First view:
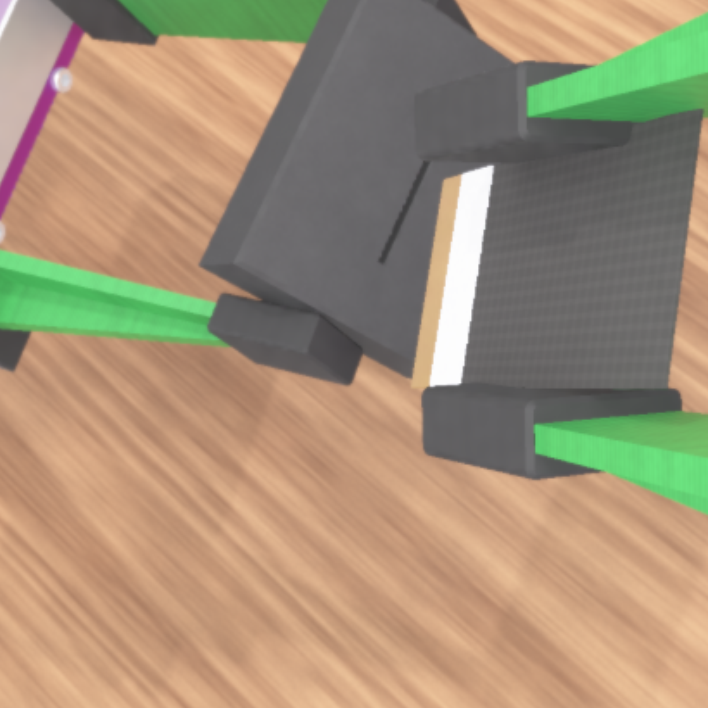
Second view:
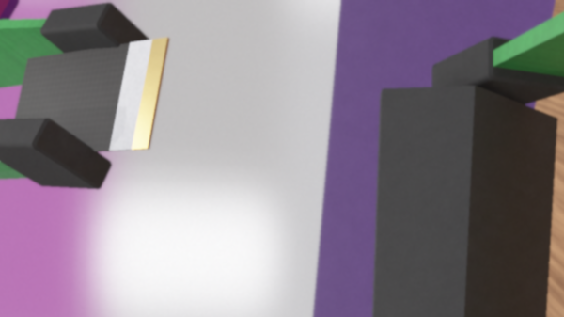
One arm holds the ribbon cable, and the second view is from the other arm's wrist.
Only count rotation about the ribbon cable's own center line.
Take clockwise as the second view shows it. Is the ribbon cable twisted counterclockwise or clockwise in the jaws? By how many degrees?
counterclockwise, 14 degrees
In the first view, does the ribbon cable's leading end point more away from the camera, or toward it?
away
